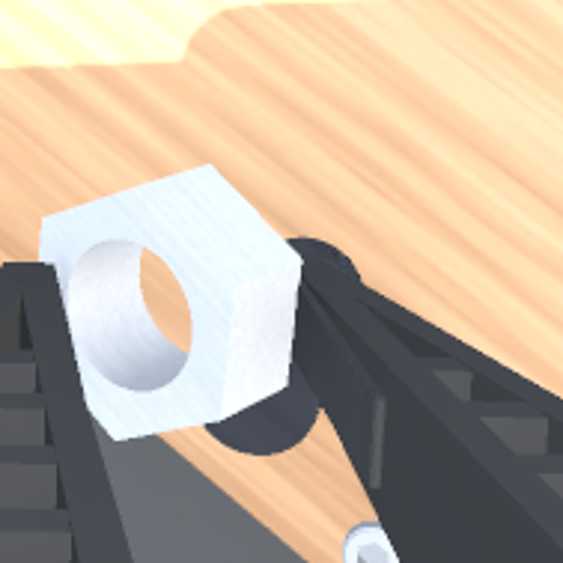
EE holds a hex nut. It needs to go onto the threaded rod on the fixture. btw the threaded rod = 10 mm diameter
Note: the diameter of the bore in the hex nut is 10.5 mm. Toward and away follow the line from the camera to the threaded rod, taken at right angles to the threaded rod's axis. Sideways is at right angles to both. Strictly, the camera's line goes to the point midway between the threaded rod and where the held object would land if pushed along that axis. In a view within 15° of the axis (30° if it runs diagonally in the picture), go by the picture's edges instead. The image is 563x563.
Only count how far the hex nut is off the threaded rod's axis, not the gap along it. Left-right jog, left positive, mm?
-7.2 mm
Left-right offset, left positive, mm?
7.2 mm
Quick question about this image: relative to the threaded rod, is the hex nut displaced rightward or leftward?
It's displaced leftward.
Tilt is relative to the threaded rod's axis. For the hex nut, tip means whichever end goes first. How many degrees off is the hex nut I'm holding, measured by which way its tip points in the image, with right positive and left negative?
19°
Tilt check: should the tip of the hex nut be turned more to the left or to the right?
left
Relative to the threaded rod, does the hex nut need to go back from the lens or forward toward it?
Back from the lens, 6.9 mm.
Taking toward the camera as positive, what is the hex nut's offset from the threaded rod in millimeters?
6.9 mm
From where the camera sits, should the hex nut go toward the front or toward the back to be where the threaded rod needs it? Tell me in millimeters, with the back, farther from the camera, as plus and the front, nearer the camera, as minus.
+6.9 mm
